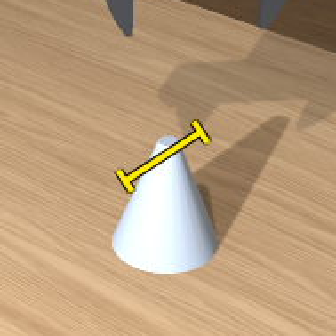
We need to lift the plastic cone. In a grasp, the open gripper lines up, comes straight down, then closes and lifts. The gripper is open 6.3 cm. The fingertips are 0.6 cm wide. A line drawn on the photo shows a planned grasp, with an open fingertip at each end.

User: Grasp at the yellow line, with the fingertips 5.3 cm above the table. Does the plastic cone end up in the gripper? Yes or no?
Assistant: Yes
